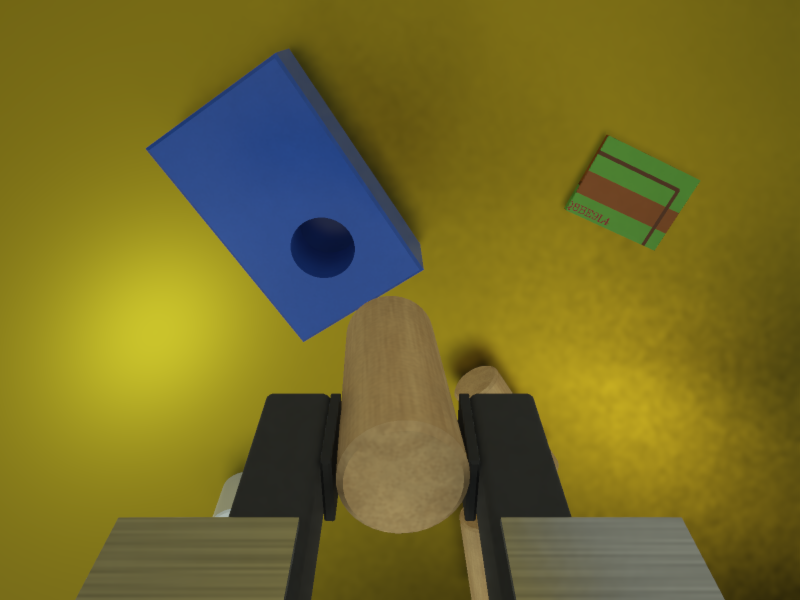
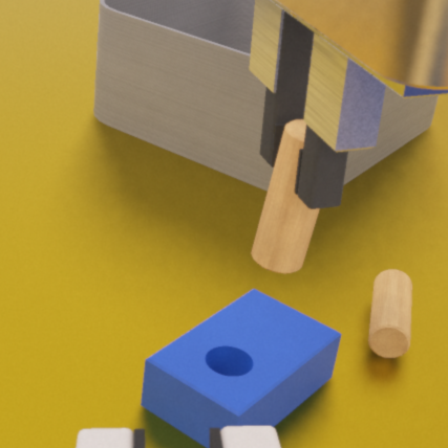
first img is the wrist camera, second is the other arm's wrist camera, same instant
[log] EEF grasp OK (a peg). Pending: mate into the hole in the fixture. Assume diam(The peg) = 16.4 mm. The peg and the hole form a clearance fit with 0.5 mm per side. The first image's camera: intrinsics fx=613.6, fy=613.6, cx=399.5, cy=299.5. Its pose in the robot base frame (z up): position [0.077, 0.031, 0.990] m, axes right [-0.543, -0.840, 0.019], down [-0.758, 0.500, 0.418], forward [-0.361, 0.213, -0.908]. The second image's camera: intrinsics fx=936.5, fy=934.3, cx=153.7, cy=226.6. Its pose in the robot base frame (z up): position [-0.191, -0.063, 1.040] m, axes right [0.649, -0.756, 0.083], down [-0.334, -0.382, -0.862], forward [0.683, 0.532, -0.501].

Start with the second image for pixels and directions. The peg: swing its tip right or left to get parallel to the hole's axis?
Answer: right
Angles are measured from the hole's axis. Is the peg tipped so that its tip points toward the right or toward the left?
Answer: Its tip points toward the left.
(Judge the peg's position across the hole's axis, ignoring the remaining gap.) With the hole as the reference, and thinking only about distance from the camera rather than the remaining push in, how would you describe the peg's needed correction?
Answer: Further from the camera
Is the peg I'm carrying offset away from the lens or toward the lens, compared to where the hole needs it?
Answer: It's offset toward the lens.
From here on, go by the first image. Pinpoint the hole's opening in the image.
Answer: (322, 248)
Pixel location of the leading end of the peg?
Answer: (389, 334)
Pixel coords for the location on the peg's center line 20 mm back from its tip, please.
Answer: (394, 384)
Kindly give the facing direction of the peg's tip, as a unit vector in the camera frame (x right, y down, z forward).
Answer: [-0.05, -0.34, 0.94]
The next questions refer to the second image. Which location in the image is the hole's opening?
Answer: (229, 360)
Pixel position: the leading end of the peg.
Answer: (276, 260)
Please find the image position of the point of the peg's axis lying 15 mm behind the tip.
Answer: (287, 219)
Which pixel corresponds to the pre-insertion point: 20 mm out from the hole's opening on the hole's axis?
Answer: (236, 315)
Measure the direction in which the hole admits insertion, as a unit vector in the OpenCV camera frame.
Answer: [-0.08, 0.86, 0.50]
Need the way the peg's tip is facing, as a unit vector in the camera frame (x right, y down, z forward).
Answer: [-0.17, 0.85, 0.50]
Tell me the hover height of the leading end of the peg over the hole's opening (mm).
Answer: 53.9
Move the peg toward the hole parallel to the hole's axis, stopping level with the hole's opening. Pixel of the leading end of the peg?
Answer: (252, 392)
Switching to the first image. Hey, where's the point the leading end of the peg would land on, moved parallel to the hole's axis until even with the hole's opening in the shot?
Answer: (389, 240)
